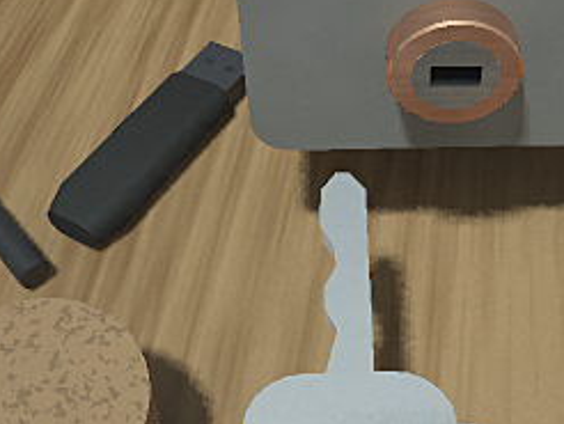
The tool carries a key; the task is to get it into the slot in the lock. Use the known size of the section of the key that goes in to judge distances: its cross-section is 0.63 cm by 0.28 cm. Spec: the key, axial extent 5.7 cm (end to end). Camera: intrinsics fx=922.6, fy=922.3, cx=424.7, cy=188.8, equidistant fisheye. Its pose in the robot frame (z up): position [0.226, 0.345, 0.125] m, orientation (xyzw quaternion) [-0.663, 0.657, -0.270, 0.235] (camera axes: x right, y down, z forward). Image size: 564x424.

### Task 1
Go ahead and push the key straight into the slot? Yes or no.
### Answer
No. Shift the key 16.7 mm right and 12.4 mm towards the camera. Then push it straight in.
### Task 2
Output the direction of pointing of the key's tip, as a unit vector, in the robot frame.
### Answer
[1.00, 0.07, 0.00]
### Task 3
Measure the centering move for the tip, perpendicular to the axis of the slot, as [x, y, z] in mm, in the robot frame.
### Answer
[1.0, -15.5, 13.8]
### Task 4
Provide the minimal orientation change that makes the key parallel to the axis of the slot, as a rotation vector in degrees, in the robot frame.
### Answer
[0, 0, 0]
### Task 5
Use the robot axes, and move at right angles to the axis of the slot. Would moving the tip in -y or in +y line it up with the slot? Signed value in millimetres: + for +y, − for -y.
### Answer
-15.5
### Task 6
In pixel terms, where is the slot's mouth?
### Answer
(455,76)
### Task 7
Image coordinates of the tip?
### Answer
(342,180)
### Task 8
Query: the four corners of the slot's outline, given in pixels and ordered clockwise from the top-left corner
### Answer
(430,66), (482,66), (480,85), (429,86)
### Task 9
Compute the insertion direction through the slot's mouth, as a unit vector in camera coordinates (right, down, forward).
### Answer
[-0.08, -0.74, 0.66]
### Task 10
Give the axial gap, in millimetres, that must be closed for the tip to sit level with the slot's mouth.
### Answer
5.9 mm
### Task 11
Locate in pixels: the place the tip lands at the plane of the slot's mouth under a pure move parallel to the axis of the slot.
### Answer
(341,149)
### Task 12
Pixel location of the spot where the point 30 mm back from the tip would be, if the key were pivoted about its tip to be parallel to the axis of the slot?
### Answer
(347,364)
